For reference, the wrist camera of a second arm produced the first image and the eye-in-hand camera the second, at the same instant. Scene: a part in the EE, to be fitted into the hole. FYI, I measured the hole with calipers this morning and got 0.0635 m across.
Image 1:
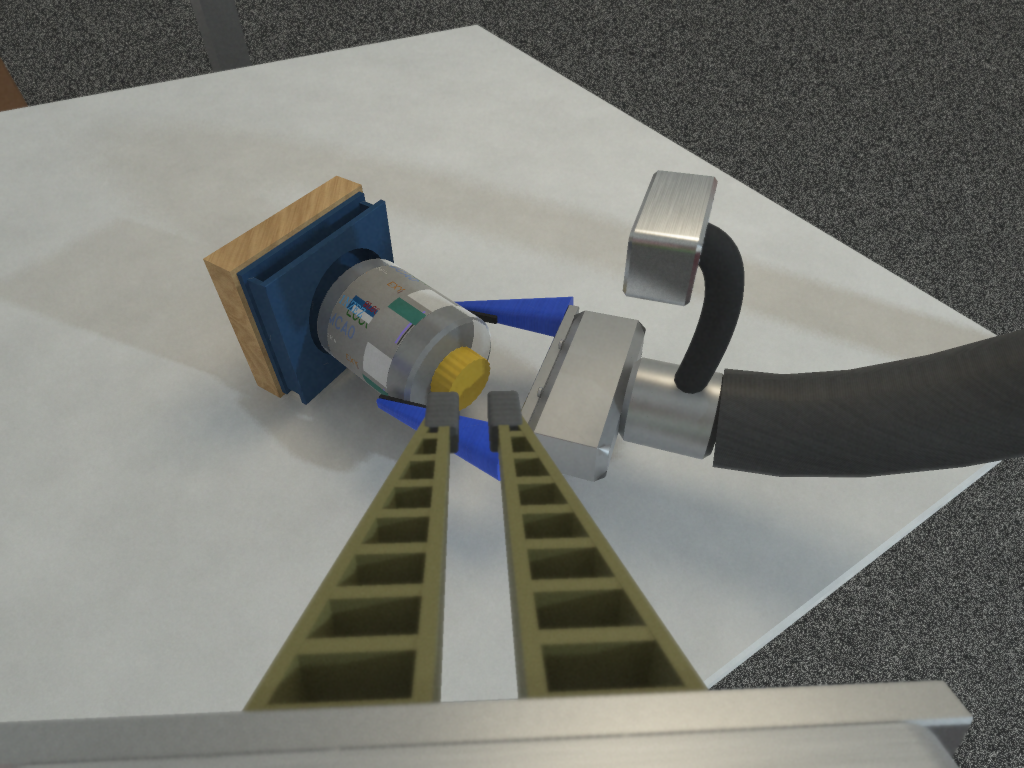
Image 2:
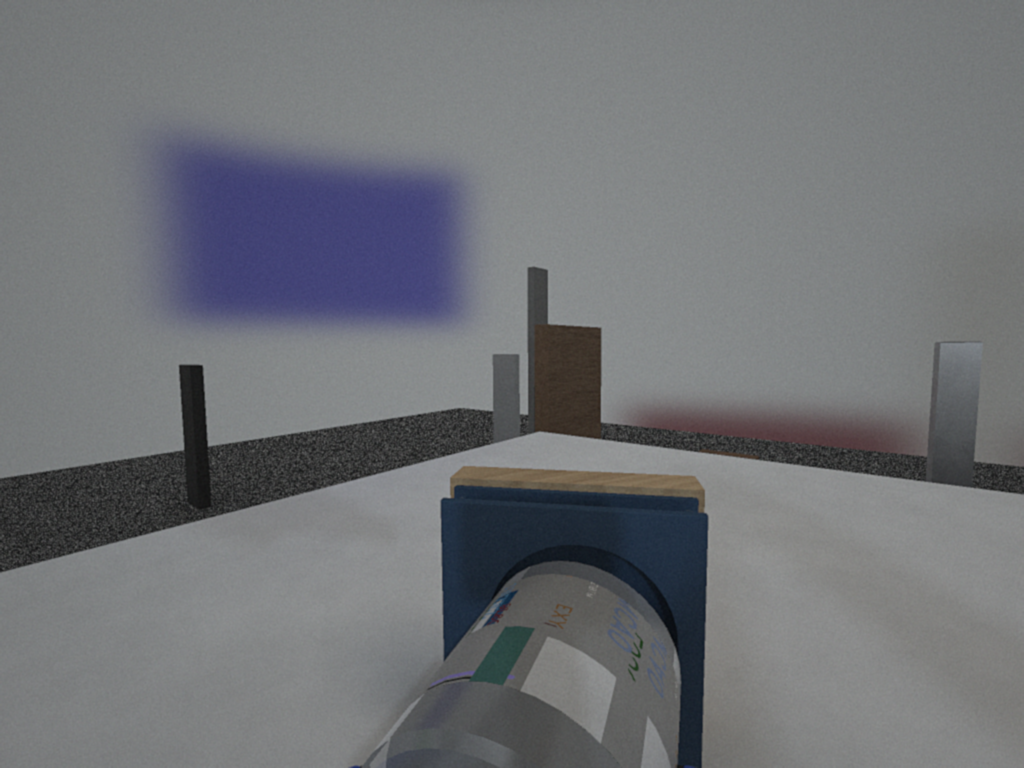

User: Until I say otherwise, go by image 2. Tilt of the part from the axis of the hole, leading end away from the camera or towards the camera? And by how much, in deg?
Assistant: 1° towards

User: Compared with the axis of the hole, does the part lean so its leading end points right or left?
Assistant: Right
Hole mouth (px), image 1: (350, 303)
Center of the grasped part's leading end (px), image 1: (361, 308)
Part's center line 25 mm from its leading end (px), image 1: (391, 329)
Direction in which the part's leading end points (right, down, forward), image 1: [-0.74, -0.51, 0.43]
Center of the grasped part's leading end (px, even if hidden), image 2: (578, 652)
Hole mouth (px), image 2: (579, 636)
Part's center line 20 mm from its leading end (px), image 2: (561, 697)
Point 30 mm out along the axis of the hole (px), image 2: (573, 705)
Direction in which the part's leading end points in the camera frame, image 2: [0.37, -0.08, 0.92]
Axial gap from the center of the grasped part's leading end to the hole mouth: 7.7 mm
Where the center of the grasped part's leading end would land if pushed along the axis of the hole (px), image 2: (579, 637)
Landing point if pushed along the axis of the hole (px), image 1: (351, 303)
